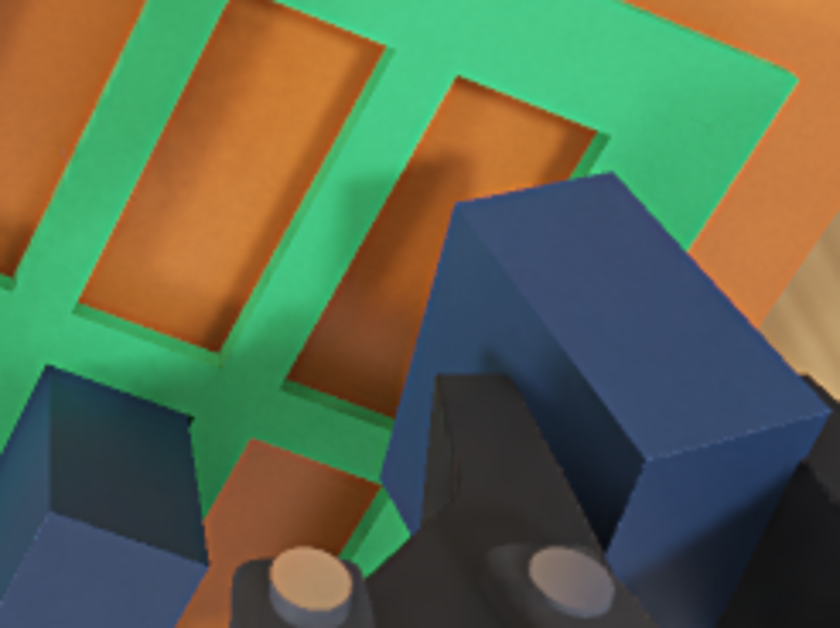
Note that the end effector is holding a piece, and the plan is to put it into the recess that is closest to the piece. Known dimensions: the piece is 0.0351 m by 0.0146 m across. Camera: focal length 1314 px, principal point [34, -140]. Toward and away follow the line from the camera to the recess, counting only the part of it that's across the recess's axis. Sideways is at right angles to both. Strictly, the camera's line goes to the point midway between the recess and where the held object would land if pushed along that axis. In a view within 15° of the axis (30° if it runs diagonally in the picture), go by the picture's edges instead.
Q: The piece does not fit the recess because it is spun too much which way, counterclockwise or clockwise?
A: counterclockwise
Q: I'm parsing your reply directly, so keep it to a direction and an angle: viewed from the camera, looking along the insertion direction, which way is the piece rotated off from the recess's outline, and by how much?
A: counterclockwise 23°
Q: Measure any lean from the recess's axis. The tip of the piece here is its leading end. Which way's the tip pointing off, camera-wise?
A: Toward the camera.
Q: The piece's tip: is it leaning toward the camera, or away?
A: toward
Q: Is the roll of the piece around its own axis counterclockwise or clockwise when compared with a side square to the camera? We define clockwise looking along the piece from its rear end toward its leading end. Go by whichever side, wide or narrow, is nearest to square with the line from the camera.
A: Clockwise
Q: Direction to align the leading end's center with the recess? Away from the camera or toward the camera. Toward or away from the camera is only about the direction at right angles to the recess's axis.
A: Toward
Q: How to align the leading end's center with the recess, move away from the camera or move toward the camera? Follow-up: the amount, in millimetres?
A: Toward, 1.7 mm
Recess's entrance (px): [439, 267]
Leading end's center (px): [488, 333]
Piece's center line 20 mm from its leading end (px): [638, 549]
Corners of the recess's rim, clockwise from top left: [457, 74], [611, 136], [423, 443], [278, 389]
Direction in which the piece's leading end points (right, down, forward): [-0.27, -0.50, 0.82]
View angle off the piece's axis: 61°
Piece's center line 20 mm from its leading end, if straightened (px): [577, 509]
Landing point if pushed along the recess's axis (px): [459, 276]
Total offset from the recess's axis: 2.1 mm
